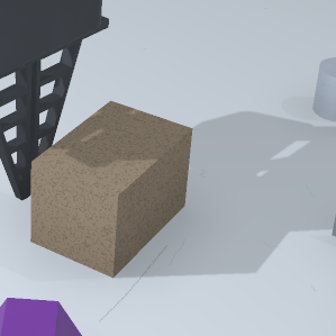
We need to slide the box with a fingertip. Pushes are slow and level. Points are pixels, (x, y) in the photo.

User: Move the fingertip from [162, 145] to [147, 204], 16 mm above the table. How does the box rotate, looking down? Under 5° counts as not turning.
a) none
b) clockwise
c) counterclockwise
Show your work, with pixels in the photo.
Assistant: In the photo, it goes mostly down.
The center of mass is at [111, 184]. Projected to the push's height, it's at [111, 200].
The push's line passes right of the center of mass.
Pushing down, right of the center of mass, turns it clockwise.
Answer: b
